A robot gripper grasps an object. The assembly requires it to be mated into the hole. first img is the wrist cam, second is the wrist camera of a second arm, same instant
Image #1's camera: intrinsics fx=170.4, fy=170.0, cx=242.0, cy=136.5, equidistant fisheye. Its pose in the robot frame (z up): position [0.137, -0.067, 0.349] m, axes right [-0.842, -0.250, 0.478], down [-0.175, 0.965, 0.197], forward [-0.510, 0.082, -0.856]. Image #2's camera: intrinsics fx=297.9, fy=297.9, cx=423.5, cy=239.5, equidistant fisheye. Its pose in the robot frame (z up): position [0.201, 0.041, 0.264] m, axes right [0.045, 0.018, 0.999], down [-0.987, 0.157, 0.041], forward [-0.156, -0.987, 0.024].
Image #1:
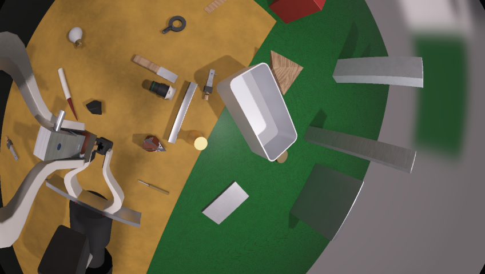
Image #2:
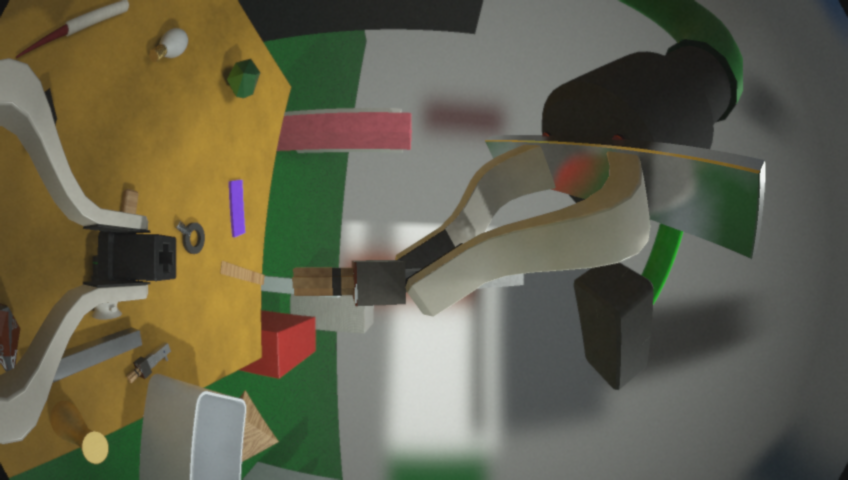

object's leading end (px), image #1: (93, 145)
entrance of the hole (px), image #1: (99, 146)
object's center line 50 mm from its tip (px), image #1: (60, 144)
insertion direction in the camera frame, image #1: [-0.53, 0.06, 0.85]
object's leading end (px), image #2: (294, 281)
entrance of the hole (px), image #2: (166, 257)
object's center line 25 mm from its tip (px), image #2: (386, 280)
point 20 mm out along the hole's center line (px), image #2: (226, 258)
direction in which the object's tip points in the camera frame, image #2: [-0.96, 0.00, -0.28]
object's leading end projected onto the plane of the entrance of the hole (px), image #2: (171, 279)
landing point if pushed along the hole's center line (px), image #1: (105, 146)

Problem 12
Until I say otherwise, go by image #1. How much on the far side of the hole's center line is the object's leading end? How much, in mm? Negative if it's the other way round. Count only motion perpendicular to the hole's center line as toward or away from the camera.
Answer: -6.6

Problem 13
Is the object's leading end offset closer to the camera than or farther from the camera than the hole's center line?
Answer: closer

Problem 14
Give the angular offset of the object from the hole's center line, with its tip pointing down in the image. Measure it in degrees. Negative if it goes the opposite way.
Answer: 0

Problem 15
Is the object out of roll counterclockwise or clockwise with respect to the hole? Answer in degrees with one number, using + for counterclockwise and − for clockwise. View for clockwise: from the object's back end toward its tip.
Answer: 1

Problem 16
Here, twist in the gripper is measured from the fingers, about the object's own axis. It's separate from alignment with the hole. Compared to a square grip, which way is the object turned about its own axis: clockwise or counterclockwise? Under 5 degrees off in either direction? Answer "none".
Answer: clockwise
